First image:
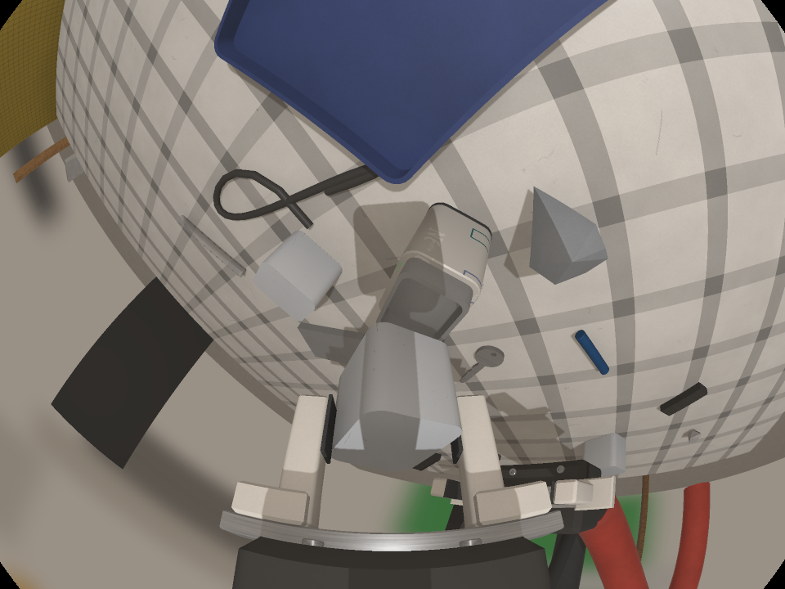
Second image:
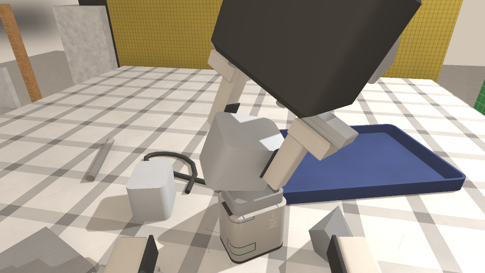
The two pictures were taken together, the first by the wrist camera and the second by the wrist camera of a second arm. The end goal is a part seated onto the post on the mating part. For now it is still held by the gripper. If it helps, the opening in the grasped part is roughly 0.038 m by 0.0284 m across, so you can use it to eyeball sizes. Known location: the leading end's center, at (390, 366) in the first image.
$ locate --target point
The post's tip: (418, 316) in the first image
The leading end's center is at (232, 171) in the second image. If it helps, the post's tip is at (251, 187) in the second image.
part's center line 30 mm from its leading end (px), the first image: (390, 435)
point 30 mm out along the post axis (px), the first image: (389, 382)
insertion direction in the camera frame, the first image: [0.36, -0.66, 0.66]
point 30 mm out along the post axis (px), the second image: (252, 149)
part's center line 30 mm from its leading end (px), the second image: (249, 136)
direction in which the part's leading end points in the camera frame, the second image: [-0.35, 0.75, 0.56]
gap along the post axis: 16.8 mm
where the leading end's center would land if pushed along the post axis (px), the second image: (232, 192)
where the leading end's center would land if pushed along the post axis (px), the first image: (405, 334)
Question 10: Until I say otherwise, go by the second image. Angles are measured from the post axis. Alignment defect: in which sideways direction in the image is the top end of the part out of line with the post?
Right
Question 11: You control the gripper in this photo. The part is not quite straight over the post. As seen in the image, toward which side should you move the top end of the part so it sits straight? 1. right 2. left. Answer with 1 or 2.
2
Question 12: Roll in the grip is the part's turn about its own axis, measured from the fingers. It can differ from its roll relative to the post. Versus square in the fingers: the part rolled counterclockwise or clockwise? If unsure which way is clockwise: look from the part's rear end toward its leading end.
clockwise
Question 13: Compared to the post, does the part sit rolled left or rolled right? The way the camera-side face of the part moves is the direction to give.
left
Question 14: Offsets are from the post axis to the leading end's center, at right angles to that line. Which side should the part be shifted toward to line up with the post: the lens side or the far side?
the far side
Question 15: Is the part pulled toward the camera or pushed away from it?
pulled
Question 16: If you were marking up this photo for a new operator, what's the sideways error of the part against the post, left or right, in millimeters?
Left, 12.9 mm
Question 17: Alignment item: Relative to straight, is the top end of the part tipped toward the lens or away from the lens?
The top end is tipped 9.4° toward the lens.
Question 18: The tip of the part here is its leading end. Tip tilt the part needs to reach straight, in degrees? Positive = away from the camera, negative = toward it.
-9.4°
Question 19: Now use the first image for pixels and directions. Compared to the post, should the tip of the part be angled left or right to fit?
Right.
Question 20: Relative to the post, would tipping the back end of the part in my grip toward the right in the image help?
No
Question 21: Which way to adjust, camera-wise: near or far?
Near.
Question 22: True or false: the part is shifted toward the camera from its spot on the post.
False
